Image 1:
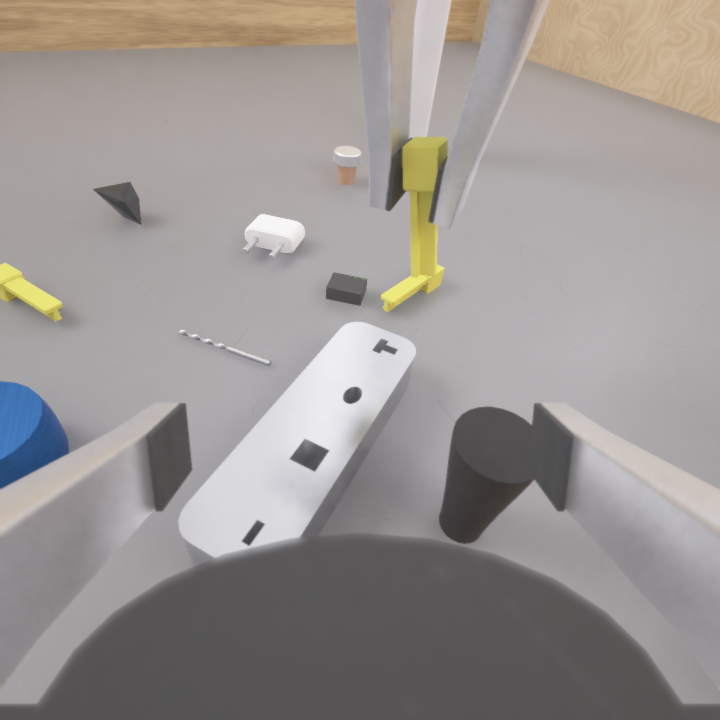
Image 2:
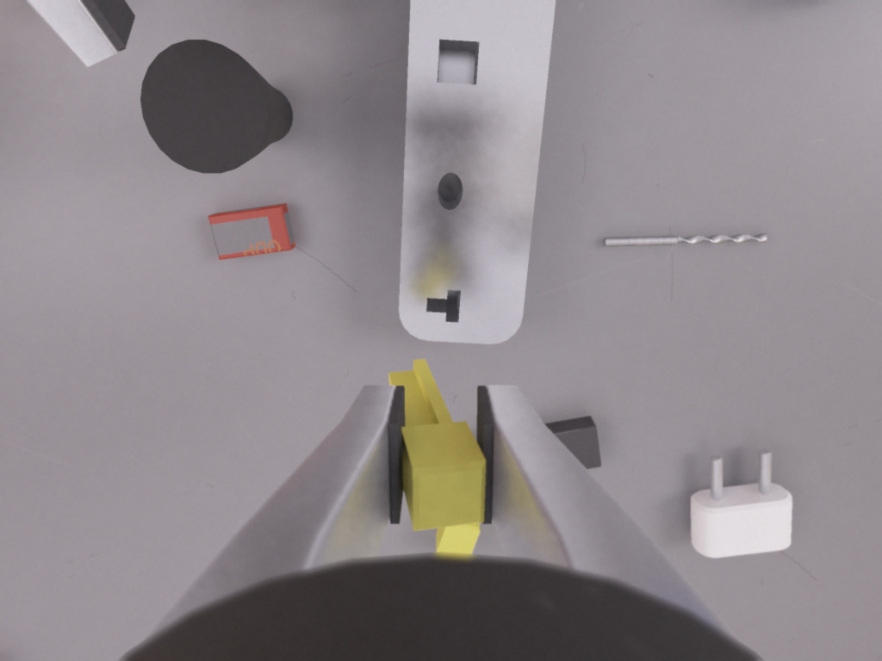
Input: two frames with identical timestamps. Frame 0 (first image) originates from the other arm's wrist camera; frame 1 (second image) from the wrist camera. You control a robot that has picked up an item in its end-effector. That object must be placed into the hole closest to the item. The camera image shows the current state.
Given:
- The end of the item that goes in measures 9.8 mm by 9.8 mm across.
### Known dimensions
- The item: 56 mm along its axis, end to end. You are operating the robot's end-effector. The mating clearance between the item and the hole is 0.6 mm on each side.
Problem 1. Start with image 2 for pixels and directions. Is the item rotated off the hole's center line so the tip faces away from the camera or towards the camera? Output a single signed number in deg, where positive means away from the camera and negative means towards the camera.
-1

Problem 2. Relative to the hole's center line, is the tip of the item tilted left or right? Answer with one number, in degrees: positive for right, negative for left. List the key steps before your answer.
Tip at (406, 376)
50 mm back along its center line: (444, 481)
If it were straight, that would be at (391, 476)
The difference has a component of 52.6 px right
At about 5.19 px/mm, that's 52.6 / 5.19 = 10.1 mm
Its rear end leans asin(10.1 / 50) = 12° that way, so its tip points left
Final answer: -12

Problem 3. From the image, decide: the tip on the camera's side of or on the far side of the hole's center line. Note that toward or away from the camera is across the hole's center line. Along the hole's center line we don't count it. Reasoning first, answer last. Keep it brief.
Image 2: tip at (406, 376), hole at (443, 305)
Image 1: tip at (424, 274), hole at (386, 348)
Let g be the gap along the axis, d the offset away from image 2's camera, and s the offset to the right in image 2
s ≈ -9.1 mm
In image 2 it looks 18.9 mm out along the axis: 0.27 g + 0.96 d + 0.08 s = 18.9
In image 1 it looks 35.7 mm out along the axis: 0.75 g + 0.62 d + 0.22 s = 35.7
Solving: g = 43.5 mm, d = 8.2 mm
Final answer: Far side

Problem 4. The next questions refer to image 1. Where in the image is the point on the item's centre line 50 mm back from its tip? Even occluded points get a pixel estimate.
(425, 156)

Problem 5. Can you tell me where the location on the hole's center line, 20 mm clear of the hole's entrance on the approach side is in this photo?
(391, 317)

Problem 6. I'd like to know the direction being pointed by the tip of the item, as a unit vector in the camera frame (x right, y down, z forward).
[0.08, 0.80, 0.60]

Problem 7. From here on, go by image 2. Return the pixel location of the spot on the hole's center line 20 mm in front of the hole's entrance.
(443, 323)

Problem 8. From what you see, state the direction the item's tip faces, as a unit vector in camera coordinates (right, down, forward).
[-0.20, -0.34, 0.92]

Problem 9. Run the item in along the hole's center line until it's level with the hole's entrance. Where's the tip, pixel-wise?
(414, 326)

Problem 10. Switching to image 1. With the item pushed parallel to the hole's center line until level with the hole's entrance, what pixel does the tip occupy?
(409, 345)
